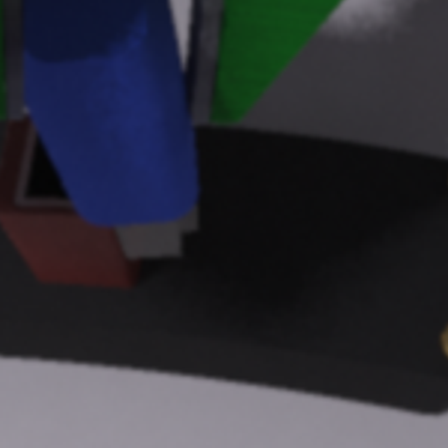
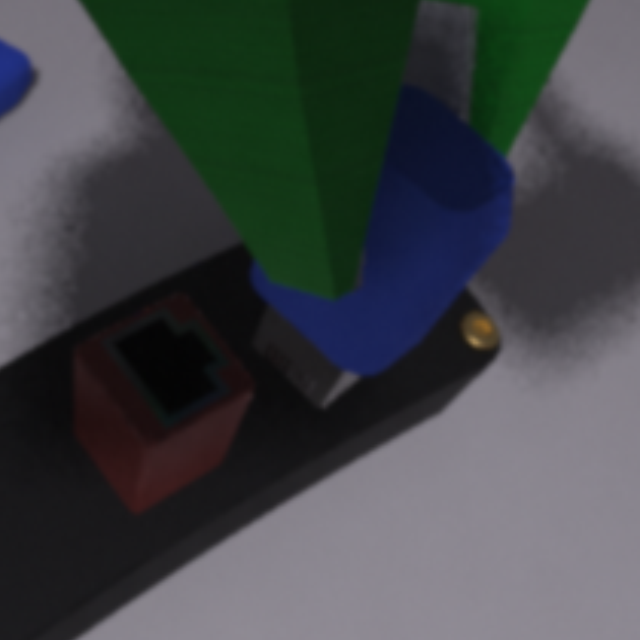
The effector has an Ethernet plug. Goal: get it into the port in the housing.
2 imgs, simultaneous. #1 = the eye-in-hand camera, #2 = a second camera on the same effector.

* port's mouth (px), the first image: [57, 160]
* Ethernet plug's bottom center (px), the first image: [152, 216]
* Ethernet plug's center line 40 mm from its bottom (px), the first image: [87, 13]
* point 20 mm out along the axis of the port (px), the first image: [16, 76]
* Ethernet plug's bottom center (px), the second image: [304, 362]
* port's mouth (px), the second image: [165, 365]
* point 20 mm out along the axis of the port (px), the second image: [185, 276]
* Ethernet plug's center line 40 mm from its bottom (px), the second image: [424, 157]
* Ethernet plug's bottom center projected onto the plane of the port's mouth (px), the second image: [300, 368]
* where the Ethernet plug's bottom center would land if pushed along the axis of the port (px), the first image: [154, 222]
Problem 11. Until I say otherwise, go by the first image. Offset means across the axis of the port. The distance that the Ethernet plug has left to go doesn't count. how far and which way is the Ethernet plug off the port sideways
9 mm right
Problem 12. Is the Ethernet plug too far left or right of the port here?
right
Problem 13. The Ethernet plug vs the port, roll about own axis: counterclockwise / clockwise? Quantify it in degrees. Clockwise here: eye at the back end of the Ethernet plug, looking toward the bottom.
counterclockwise, 10°
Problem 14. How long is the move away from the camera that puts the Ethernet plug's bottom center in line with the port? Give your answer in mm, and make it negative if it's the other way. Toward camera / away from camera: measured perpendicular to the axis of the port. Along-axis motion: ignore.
14
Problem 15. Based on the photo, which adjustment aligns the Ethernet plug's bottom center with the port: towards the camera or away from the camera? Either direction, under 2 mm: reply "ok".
away
